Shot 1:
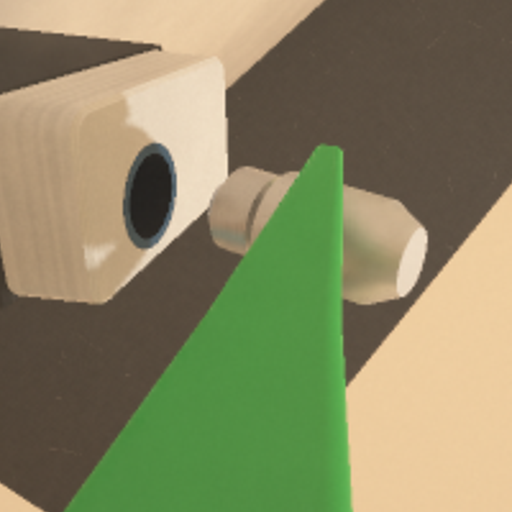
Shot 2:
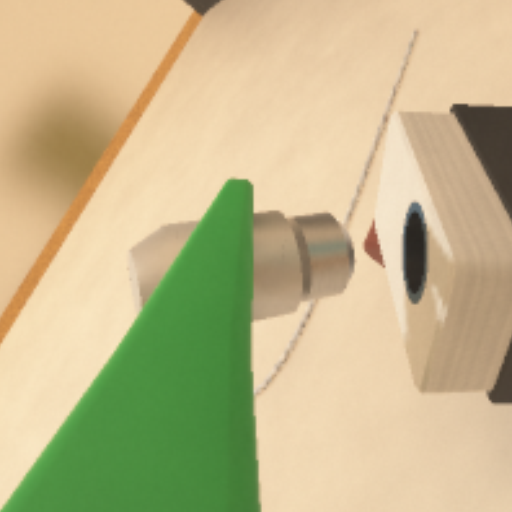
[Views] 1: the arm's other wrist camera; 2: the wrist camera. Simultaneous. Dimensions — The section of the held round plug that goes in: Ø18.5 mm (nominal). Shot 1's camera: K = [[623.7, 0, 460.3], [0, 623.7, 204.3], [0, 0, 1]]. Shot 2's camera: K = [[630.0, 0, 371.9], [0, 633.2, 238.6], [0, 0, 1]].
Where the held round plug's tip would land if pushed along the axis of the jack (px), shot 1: (152, 196)
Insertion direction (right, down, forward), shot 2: [0.98, 0.01, 0.19]
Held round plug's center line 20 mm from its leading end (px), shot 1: (308, 229)
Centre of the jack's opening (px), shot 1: (152, 196)
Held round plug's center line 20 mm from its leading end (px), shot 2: (255, 266)
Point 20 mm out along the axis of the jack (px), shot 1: (243, 206)
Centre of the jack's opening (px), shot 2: (414, 252)

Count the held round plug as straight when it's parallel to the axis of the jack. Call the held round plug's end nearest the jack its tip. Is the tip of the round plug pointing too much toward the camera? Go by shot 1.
No

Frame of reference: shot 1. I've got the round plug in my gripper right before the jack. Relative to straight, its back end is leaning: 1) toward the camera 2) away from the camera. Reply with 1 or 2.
1
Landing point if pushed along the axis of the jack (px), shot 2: (414, 252)

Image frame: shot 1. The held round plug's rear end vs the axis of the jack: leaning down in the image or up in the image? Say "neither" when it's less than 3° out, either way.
Down

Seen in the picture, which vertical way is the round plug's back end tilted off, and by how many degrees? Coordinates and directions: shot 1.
Down, 10°
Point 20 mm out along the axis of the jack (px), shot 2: (326, 252)
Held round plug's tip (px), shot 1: (228, 204)

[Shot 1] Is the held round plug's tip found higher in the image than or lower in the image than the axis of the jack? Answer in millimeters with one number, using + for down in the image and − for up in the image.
0.1
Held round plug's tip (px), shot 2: (342, 251)

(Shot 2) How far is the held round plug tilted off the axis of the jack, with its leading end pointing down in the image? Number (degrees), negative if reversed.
-9
